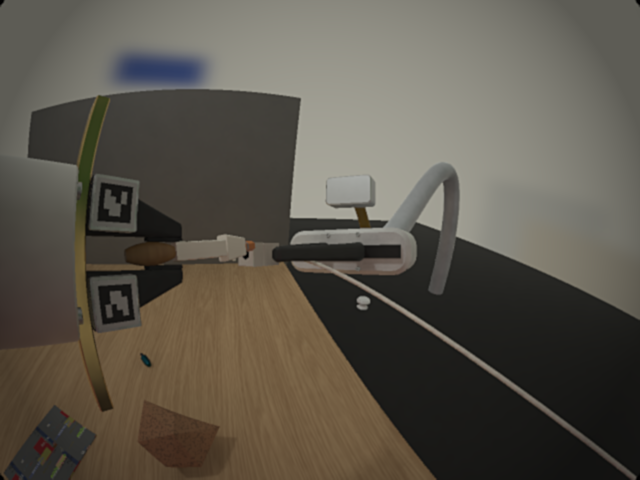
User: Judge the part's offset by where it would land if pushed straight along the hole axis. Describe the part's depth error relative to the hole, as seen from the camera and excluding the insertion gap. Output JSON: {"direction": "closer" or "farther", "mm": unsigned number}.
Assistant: {"direction": "closer", "mm": 7.5}

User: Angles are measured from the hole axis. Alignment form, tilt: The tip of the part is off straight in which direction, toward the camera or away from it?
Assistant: The tip is off straight by 3° toward the camera.

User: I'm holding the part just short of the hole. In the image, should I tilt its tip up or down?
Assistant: Down

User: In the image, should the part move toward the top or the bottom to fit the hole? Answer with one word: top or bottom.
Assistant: bottom

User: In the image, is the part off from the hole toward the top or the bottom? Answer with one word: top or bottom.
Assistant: top

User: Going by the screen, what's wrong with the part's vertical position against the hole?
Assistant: It's high
